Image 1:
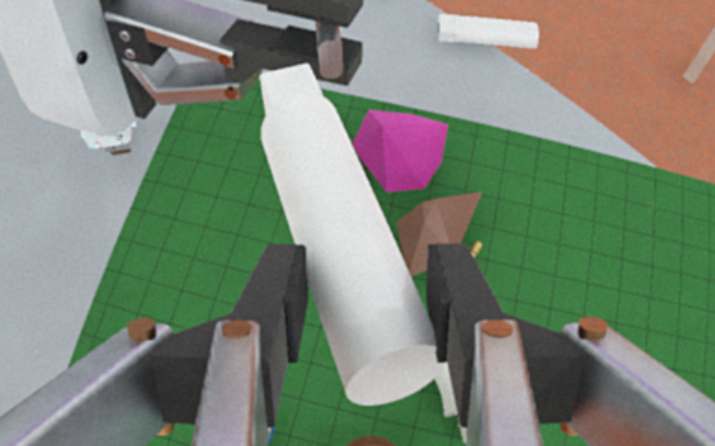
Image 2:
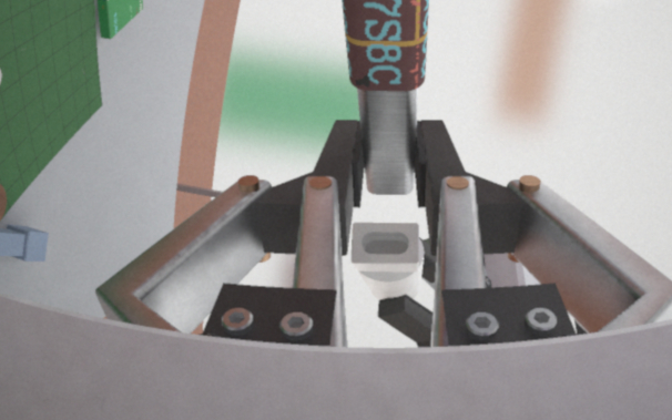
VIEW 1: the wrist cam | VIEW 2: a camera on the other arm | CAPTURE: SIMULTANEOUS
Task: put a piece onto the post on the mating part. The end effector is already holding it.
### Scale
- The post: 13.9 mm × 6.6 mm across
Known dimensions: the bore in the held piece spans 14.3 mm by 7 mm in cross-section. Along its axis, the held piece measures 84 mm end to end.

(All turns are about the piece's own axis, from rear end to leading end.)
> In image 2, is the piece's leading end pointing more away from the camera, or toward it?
toward
